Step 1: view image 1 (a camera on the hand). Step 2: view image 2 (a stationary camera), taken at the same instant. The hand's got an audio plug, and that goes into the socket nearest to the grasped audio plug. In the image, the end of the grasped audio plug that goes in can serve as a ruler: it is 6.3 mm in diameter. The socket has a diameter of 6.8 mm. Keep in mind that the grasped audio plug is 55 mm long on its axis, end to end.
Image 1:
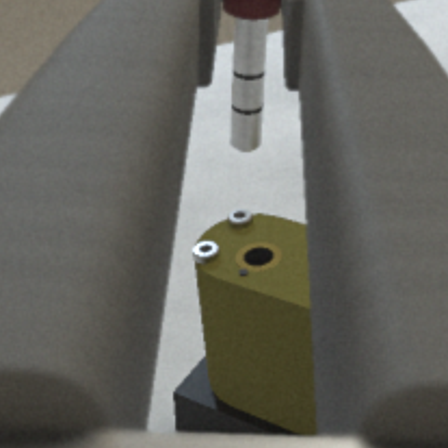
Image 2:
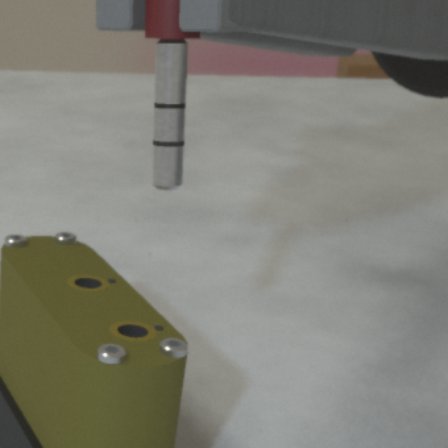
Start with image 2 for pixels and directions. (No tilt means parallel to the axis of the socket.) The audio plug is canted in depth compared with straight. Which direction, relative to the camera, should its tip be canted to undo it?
Away from the camera
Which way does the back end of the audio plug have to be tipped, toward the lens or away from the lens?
Toward the lens
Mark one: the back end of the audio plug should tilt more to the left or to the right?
right
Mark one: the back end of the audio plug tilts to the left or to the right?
left
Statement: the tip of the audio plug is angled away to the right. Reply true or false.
true
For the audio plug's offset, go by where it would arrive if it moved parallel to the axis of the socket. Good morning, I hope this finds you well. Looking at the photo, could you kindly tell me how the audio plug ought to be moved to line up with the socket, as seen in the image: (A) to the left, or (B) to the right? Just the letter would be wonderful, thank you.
A
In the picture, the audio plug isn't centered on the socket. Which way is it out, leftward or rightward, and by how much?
Rightward, 3.7 mm
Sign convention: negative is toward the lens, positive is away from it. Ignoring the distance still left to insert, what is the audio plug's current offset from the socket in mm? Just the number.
5.7
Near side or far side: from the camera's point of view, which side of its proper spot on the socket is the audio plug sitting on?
Far side
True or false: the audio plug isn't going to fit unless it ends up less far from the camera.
True
